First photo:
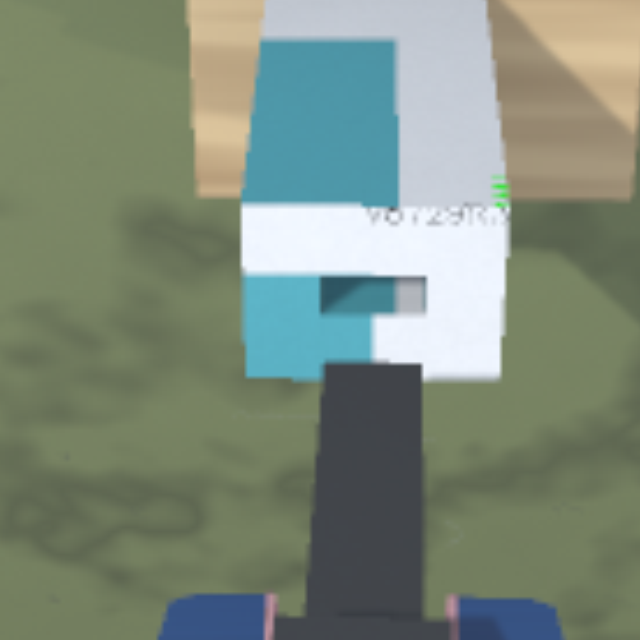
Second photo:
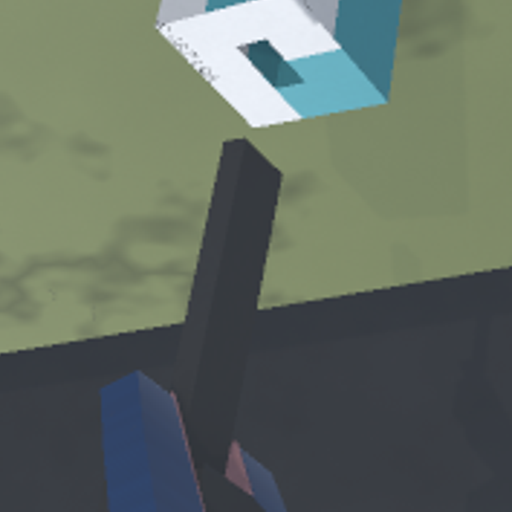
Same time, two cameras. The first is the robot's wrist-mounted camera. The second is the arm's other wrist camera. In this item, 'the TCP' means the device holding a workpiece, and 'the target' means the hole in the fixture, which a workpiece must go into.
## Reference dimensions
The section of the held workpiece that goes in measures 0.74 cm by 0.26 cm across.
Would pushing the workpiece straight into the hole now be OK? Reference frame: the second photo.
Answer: Yes. It's lined up and straight, so push it straight in.
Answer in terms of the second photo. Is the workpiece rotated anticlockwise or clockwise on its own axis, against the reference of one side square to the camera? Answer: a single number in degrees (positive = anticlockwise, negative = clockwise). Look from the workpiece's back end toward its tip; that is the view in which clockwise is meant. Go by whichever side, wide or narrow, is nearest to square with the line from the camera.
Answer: 35
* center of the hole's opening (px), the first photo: (373, 295)
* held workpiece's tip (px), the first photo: (373, 374)
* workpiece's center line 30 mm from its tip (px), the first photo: (364, 619)
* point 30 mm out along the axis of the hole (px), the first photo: (372, 517)
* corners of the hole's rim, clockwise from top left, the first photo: (320, 275), (426, 276), (425, 315), (321, 314)
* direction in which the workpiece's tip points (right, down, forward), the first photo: [0.04, -0.56, 0.83]
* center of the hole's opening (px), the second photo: (270, 64)
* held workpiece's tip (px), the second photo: (253, 155)
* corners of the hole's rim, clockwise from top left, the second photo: (235, 46), (266, 39), (305, 82), (275, 88)
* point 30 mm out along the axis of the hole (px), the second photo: (225, 307)
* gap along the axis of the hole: 12 mm
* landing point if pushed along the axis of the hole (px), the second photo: (270, 64)
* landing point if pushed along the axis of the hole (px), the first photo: (373, 295)
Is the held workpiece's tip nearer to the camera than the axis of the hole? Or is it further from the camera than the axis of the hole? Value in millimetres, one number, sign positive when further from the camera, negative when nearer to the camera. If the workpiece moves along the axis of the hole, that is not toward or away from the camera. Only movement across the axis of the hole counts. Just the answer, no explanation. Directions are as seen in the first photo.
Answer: 0
